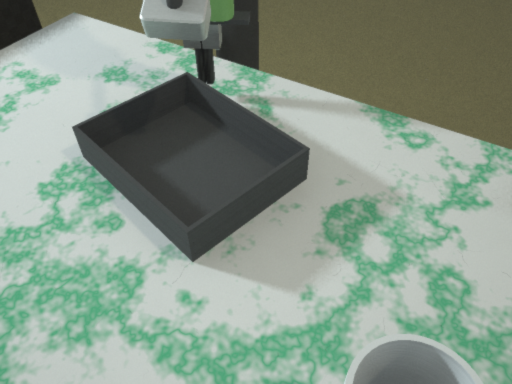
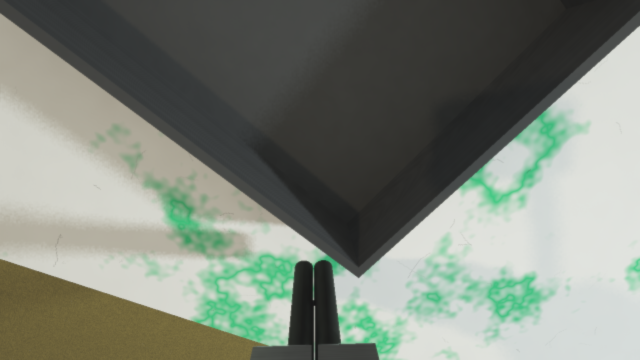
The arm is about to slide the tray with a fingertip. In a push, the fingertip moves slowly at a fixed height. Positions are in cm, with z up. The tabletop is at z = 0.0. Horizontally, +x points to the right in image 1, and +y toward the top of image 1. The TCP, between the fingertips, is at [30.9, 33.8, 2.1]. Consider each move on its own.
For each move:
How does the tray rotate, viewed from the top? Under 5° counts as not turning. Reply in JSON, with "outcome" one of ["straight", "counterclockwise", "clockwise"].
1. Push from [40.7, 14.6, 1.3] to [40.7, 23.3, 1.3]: {"outcome": "counterclockwise"}
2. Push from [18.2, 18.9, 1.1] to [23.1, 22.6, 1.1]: {"outcome": "clockwise"}
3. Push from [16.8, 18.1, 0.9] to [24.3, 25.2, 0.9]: {"outcome": "clockwise"}
